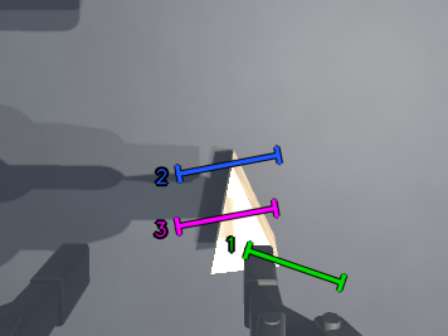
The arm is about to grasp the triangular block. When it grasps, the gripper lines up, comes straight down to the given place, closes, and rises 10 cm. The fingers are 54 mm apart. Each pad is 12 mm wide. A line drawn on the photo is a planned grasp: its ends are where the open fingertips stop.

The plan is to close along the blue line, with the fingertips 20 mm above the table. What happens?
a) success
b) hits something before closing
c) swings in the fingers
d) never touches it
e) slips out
a
